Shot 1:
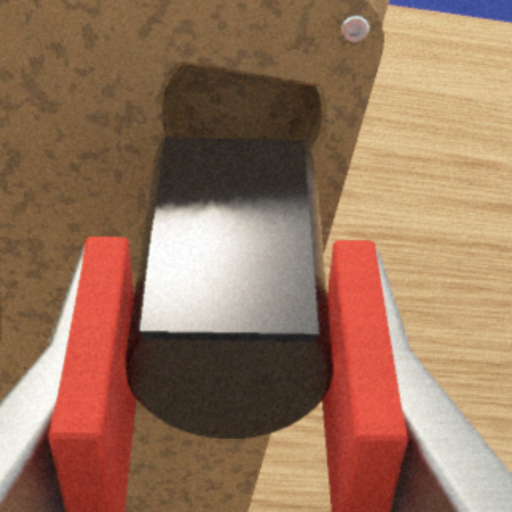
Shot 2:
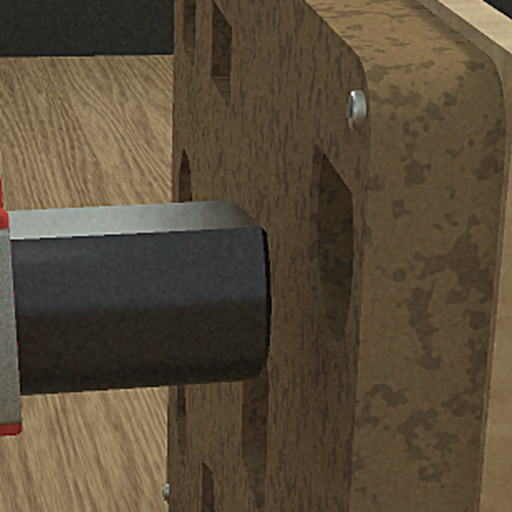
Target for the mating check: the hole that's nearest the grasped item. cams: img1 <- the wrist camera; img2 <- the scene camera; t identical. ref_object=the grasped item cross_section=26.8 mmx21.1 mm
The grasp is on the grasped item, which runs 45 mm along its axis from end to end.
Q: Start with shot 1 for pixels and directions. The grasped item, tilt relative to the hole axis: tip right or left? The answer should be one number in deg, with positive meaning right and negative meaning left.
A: -1
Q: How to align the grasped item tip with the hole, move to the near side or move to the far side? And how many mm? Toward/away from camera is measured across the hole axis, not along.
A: Near side, 5.0 mm
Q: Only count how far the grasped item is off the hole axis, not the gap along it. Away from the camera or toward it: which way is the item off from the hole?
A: away
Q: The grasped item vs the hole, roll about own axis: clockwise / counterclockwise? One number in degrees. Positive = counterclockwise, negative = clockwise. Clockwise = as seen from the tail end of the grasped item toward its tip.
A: 9
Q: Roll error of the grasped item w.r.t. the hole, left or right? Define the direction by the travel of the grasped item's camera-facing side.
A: Left
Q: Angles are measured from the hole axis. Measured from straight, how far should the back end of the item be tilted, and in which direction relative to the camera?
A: 2°, toward the camera
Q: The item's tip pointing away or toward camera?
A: toward
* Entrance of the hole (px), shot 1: (241, 120)
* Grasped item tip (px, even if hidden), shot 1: (234, 175)
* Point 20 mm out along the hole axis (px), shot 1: (238, 187)
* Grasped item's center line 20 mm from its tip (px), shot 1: (232, 254)
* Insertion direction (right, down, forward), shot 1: [0.02, -0.68, 0.74]
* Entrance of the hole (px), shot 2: (329, 234)
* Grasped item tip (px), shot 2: (253, 273)
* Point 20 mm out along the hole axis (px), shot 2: (169, 236)
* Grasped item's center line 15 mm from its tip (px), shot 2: (134, 279)
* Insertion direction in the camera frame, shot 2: [0.99, -0.02, 0.15]
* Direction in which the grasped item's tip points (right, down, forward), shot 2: [0.99, -0.06, 0.15]
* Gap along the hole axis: 9.4 mm
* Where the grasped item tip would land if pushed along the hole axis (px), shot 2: (327, 271)
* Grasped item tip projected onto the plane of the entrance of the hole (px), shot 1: (235, 145)
